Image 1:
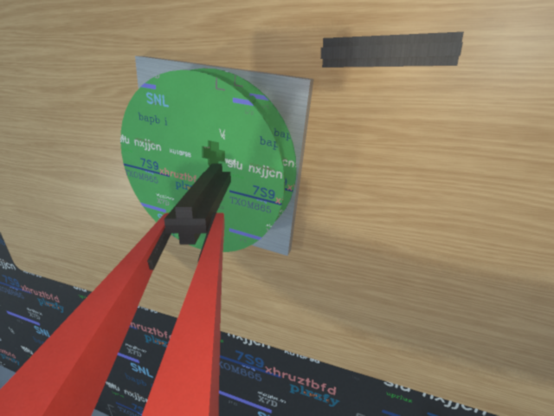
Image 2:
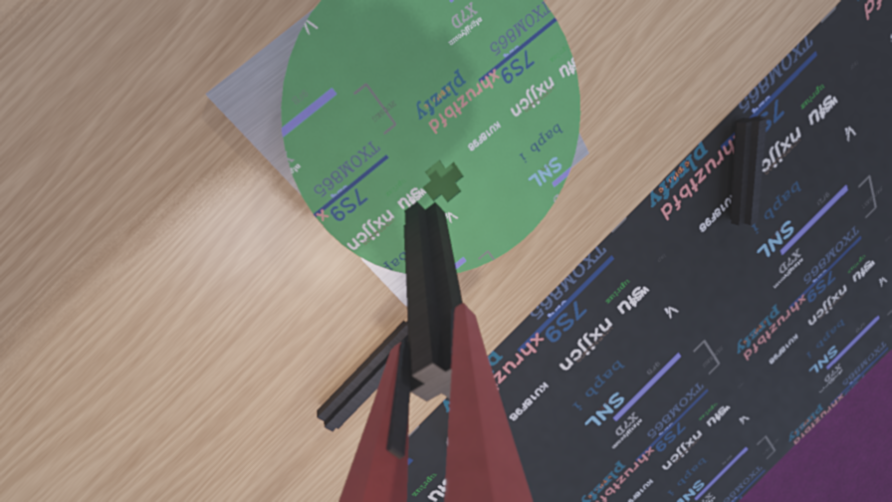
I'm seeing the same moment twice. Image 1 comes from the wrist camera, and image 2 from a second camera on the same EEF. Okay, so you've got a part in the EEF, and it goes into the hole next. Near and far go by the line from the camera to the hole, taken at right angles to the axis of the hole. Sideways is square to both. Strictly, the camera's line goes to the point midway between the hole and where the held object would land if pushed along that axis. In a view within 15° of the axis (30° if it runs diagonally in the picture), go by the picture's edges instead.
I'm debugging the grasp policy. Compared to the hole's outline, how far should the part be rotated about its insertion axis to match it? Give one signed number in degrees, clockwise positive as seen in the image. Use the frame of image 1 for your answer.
6.4°
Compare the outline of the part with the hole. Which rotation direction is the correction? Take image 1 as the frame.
Clockwise
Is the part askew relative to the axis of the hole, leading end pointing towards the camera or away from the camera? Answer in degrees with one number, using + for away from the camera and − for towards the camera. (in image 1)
20.4
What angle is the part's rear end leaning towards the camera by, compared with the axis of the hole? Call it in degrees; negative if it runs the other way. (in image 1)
20.4
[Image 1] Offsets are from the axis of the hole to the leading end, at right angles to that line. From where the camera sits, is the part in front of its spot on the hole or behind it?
in front
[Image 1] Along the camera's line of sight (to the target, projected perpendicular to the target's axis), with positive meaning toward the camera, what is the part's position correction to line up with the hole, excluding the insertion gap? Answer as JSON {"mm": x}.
{"mm": -13}
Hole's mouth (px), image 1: (213, 154)
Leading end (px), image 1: (217, 176)
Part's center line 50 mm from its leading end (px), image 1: (198, 205)
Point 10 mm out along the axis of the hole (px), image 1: (205, 158)
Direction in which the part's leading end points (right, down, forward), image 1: [0.00, -0.36, 0.93]
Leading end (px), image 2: (424, 218)
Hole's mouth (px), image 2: (443, 181)
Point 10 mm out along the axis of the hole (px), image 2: (451, 185)
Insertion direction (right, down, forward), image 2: [-0.32, -0.33, 0.89]
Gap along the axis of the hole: 26 mm
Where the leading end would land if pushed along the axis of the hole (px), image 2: (407, 203)
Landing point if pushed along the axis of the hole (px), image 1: (237, 163)
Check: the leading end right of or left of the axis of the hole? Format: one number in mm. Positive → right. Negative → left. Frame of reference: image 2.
-17
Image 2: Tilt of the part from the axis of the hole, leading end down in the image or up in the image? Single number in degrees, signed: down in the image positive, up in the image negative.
-17.4
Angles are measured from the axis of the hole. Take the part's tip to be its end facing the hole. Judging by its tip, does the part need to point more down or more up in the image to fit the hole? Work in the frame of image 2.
down
